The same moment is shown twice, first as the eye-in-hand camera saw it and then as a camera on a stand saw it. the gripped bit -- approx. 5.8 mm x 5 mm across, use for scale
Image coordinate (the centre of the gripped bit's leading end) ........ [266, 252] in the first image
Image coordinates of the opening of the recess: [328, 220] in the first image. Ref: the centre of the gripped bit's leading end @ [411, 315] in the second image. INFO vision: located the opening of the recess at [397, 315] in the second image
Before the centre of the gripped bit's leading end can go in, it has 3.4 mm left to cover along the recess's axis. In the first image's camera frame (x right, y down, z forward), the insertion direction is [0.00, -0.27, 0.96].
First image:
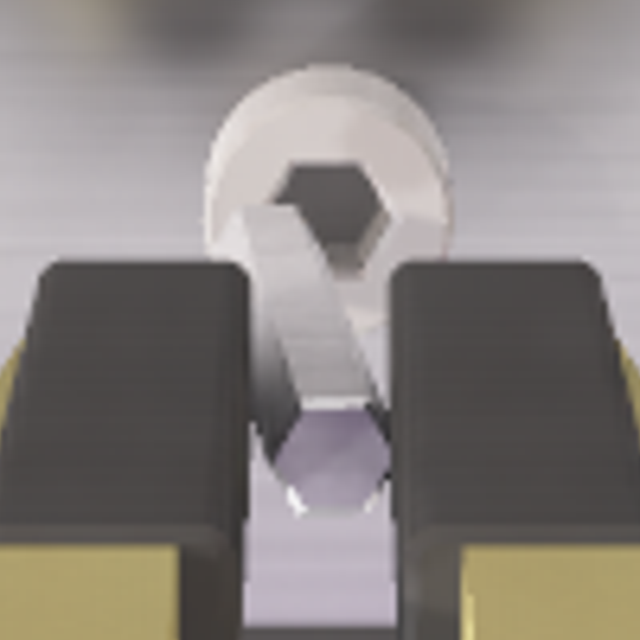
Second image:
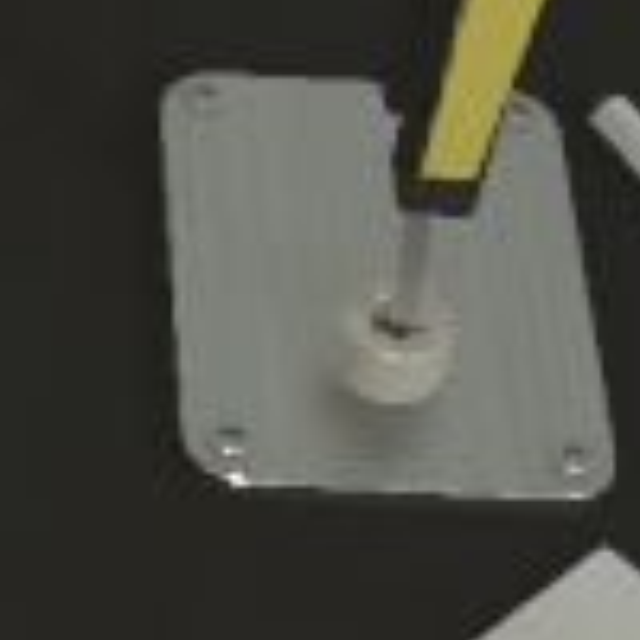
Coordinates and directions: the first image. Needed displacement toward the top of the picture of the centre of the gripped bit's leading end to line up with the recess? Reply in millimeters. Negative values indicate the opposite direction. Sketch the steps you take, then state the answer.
Tip at [266, 252], recess at [328, 220]
Gap along the axis ≈ 3.4 mm
Pushed straight in, it lands at [267, 235]
Its miss has a component of 14.8 px toward the bottom of the picture
Scale that way ≈ 18.78 px/mm
Offset = 14.8 / 18.78 = 0.8 mm
Answer: +0.8

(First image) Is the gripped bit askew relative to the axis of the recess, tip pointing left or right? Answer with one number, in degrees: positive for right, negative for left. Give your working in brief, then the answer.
Tip at [266, 252]
30 mm back along its center line: [320, 415]
If it were straight, that would be at [256, 427]
The difference has a component of 63.9 px right
At about 23.38 px/mm, that's 63.9 / 23.38 = 2.7 mm
Its tail end leans asin(2.7 / 30) = 5° that way, so its tip points left
Answer: -5

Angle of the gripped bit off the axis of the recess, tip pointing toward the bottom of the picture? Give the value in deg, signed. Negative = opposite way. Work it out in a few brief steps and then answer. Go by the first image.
Tip at [266, 252]
30 mm back along its center line: [320, 415]
If it were straight, that would be at [256, 427]
The difference has a component of 10.9 px toward the top of the picture
At about 22.35 px/mm, that's 10.9 / 22.35 = 0.5 mm
Its tail end leans asin(0.5 / 30) = 1° that way, so its tip points toward the bottom of the picture
Answer: +1

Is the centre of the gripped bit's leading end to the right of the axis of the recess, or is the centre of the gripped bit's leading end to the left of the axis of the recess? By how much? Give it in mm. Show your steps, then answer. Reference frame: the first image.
Tip at [266, 252], recess at [328, 220]
Gap along the axis ≈ 3.4 mm
Pushed straight in, it lands at [267, 235]
Its miss has a component of 61.7 px left
Scale that way ≈ 19.35 px/mm
Offset = 61.7 / 19.35 = 3.2 mm
Answer: 3.2 mm left
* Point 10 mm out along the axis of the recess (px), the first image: [329, 270]
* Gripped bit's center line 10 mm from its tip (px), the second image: [422, 247]
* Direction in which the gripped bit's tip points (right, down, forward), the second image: [-0.03, 0.81, 0.59]
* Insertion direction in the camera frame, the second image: [-0.05, 0.75, 0.66]
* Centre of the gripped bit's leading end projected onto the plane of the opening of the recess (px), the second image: [406, 335]

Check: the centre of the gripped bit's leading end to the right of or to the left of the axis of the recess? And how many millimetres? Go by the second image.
1.5 mm right

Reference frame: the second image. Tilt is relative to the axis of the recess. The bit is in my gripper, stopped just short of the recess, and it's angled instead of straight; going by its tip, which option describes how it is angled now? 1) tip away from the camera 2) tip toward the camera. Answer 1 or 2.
2

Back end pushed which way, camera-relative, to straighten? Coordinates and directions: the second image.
Toward the camera.
